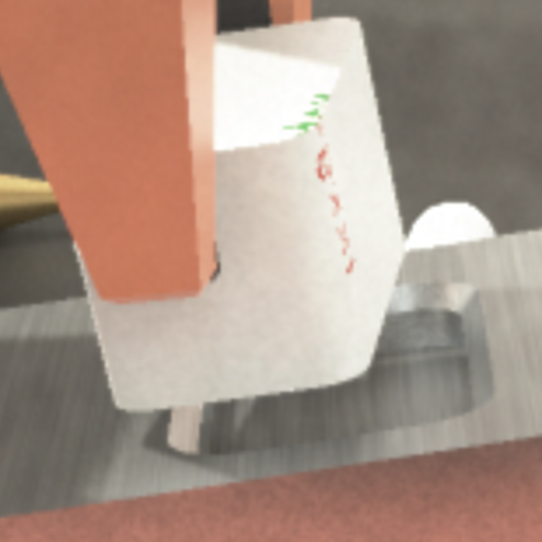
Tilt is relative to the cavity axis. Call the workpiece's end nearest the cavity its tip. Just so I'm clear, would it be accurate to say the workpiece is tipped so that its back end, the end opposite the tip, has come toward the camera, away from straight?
Yes
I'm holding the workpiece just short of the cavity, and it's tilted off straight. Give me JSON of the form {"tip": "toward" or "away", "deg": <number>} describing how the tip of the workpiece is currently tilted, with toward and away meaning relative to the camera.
{"tip": "away", "deg": 3}
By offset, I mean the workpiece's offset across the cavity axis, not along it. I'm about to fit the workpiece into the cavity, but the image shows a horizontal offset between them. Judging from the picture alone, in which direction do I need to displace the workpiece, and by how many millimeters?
Right, 4.9 mm.
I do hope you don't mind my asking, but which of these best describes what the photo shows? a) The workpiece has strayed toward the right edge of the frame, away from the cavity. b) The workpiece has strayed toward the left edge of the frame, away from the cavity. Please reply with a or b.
b
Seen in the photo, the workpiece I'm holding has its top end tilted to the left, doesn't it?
Yes
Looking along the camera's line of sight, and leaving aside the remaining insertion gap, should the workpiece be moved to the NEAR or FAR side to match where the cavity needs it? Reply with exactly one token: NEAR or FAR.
NEAR
